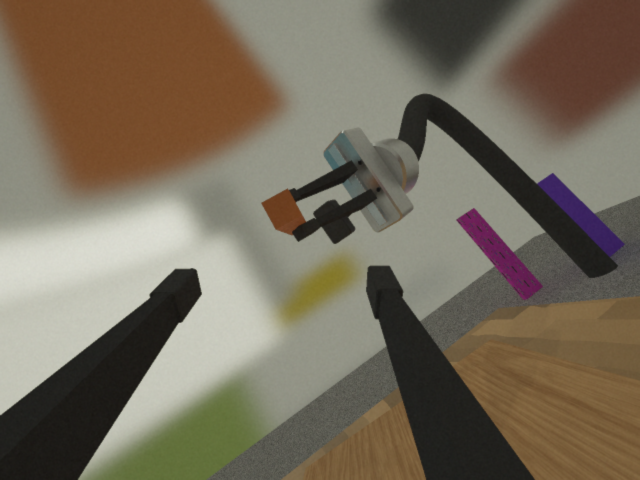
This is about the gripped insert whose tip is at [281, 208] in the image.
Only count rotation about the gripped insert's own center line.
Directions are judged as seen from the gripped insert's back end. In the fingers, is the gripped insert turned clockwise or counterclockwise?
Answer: counterclockwise
